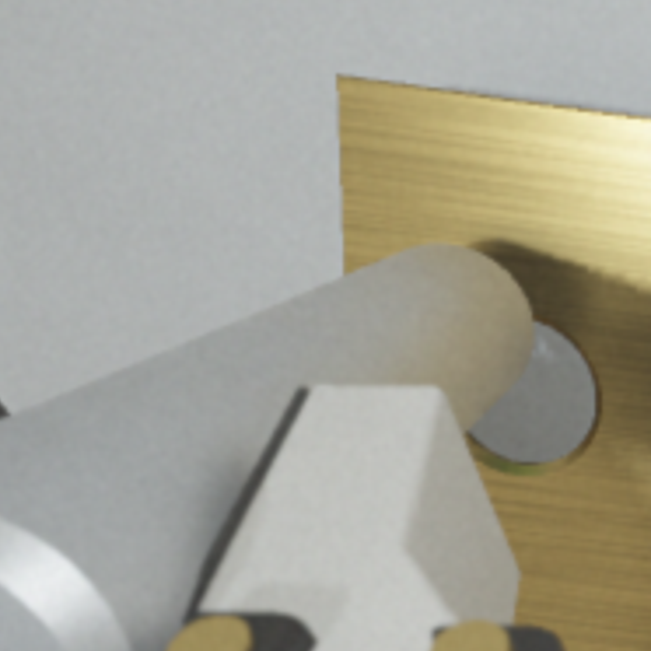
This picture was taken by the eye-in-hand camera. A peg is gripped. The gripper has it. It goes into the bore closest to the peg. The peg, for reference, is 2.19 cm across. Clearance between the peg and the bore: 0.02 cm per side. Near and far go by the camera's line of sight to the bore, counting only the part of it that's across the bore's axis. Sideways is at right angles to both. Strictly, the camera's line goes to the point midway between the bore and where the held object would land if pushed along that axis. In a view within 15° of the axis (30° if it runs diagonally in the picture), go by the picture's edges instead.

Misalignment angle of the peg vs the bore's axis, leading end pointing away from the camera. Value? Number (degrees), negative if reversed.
5
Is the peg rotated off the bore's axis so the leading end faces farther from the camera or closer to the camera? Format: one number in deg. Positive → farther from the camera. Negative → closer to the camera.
5
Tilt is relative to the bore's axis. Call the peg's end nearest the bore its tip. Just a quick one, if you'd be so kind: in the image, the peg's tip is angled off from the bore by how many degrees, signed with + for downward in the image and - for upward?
-4°
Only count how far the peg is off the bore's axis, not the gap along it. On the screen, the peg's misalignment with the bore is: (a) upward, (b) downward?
(a) upward
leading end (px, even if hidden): (454, 323)
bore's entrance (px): (517, 395)
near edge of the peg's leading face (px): (511, 294)
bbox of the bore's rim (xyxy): [442, 319, 592, 467]
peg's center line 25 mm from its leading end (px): (391, 365)
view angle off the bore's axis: 25°
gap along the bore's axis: 12 mm
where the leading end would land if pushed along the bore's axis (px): (487, 310)
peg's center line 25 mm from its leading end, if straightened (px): (365, 359)
